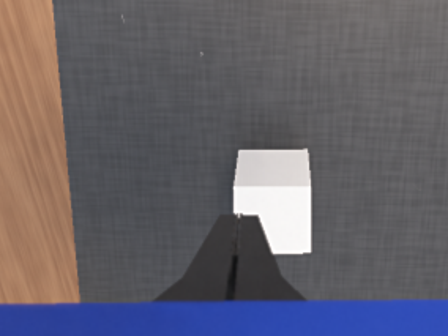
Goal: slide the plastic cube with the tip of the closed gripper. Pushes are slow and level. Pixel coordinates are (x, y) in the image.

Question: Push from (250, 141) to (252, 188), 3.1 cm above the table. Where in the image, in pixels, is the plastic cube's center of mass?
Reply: (273, 199)

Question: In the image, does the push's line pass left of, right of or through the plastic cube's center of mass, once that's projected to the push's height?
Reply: Left of it

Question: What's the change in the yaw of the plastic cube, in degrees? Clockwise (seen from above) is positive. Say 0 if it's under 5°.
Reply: -8
